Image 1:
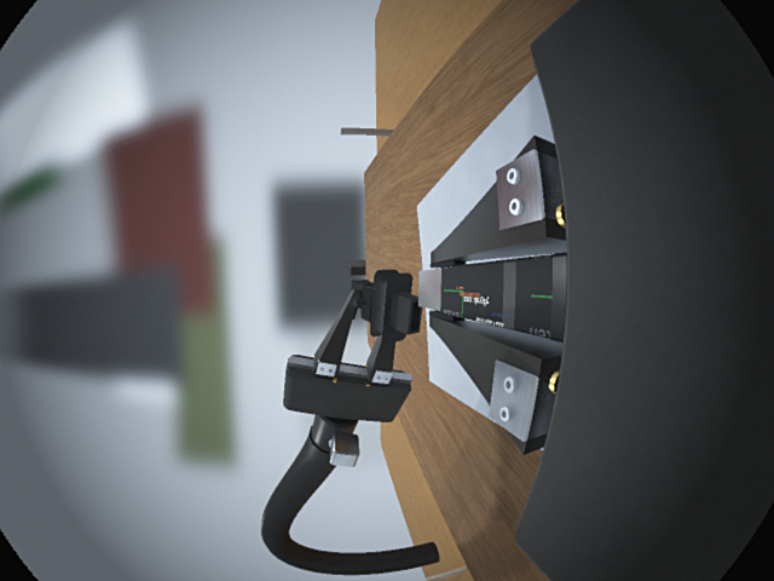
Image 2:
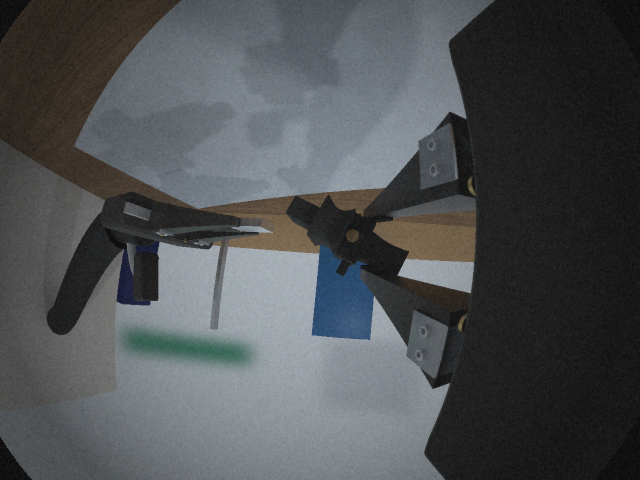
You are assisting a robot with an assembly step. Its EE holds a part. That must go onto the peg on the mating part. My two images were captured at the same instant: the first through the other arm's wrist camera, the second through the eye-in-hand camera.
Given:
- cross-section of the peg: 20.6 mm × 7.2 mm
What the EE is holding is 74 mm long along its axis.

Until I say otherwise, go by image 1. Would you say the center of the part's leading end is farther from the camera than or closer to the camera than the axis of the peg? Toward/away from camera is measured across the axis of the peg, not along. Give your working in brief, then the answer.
Image 1: leading end at (415, 316), peg at (424, 288)
Image 2: leading end at (294, 209), peg at (267, 225)
Let g be the gap along the axis, d the offset away from image 1's camera, and s the offset downward in image 1
s ≈ 18.5 mm
In image 1 it looks 4.8 mm out along the axis: 0.37 g - 0.92 d + 0.14 s = 4.8
In image 2 it looks 16.8 mm out along the axis: 0.87 g + 0.02 d - 0.5 s = 16.8
Solving: g = 29.7 mm, d = 9.6 mm
Answer: Farther
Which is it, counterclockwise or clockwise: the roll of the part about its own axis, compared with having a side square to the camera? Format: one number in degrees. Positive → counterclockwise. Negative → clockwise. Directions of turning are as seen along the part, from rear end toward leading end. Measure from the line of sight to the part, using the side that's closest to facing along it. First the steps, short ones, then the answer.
Across its leading end, its midline runs from (413, 333) to (417, 298)
Square to the camera, that would run from (408, 333) to (422, 299)
So it's rolled about 24° clockwise
Answer: -24
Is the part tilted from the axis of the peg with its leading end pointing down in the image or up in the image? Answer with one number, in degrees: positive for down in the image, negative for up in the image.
6
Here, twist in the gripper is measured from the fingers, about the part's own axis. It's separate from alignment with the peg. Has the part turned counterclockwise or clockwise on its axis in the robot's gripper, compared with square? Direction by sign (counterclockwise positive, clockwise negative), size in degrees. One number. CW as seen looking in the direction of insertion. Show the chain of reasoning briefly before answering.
Across its leading end, its midline runs from (413, 333) to (417, 298)
Square in the fingers, that would run from (411, 334) to (420, 298)
So it's rolled about 11° clockwise
Answer: -11
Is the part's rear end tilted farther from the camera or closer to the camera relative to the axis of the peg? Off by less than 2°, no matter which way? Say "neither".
Closer
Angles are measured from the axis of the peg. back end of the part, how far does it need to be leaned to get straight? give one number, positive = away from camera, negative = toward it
+26°
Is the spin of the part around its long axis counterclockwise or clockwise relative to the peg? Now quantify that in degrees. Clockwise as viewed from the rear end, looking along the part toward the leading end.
Clockwise, 2°
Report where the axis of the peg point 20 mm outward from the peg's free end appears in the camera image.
(412, 287)
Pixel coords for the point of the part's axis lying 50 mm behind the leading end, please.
(374, 299)
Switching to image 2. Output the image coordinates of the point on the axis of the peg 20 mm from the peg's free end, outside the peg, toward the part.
(291, 226)
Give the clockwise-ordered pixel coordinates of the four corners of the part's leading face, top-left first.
(295, 195), (302, 207), (293, 222), (285, 212)
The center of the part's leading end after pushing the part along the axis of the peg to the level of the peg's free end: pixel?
(255, 210)
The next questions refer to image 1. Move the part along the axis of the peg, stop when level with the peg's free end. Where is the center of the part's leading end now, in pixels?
(432, 322)
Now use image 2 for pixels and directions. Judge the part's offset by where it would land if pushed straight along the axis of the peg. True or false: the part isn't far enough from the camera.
True
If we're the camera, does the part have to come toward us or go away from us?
away from us
